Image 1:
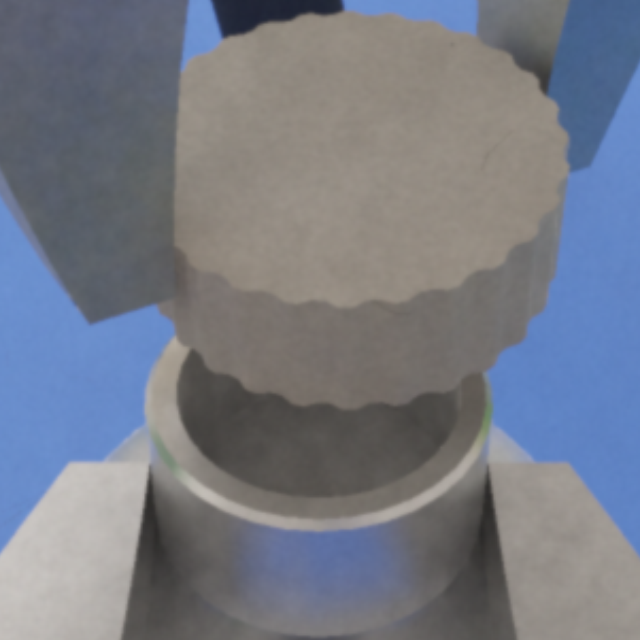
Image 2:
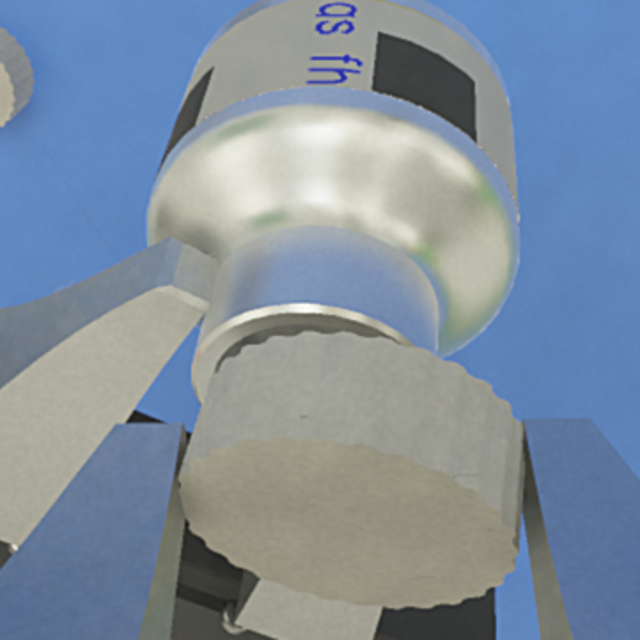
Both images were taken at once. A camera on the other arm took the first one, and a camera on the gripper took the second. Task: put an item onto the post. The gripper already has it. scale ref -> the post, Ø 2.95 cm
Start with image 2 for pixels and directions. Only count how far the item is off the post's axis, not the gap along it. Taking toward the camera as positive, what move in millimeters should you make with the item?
-6 mm

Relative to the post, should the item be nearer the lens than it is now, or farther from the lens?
Farther

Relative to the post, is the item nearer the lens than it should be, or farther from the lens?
Nearer

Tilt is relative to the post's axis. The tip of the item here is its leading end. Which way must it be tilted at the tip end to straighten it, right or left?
left

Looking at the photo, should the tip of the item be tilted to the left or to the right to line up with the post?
To the left.

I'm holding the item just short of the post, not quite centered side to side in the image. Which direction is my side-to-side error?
Rightward.

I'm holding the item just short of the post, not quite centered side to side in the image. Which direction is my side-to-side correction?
Leftward.

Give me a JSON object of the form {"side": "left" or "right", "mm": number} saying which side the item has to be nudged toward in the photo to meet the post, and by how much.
{"side": "left", "mm": 6}

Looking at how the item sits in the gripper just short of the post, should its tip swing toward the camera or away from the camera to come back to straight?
Its tip should swing 5.9° away from the camera.
